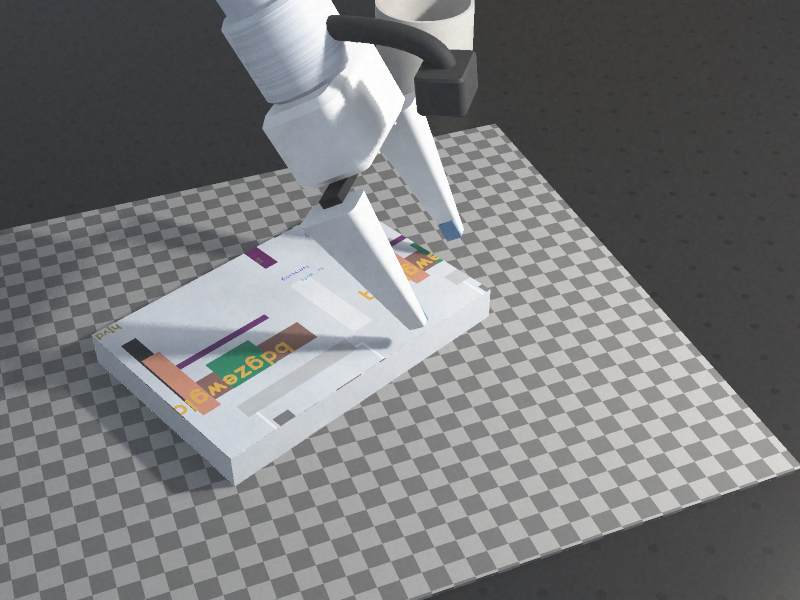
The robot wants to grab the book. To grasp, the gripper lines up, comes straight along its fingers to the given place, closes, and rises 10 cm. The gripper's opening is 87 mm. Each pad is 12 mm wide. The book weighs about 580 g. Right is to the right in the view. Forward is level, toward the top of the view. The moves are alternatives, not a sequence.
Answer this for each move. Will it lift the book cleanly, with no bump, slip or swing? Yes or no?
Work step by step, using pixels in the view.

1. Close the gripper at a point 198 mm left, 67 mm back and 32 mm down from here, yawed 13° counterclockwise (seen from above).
Open fingertips: (102, 438) and (135, 340)
Their height above the table: 7 mm
Way in: a finger hits the book at (120, 320).
Answer: No

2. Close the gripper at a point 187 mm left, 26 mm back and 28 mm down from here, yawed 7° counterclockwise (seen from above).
Open fingertips: (125, 385) and (169, 295)
Their height above the table: 11 mm
Way in: clear.
The fingers overlap it by 18 mm from their tips.
They meet a corner or a slope.
That's too steep for friction to hold.
Answer: No
